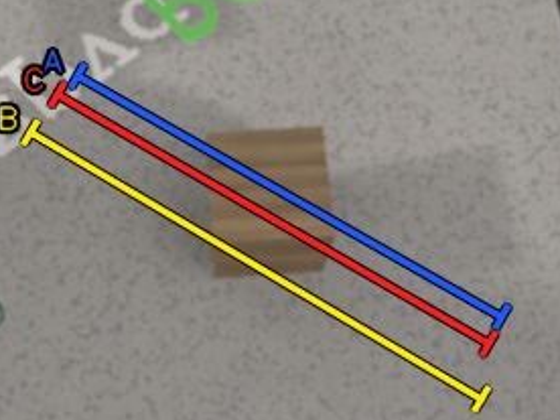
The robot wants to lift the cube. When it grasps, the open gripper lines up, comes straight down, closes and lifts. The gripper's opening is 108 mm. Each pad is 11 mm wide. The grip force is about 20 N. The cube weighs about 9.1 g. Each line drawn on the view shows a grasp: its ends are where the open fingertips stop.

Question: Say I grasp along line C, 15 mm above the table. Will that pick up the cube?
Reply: Yes
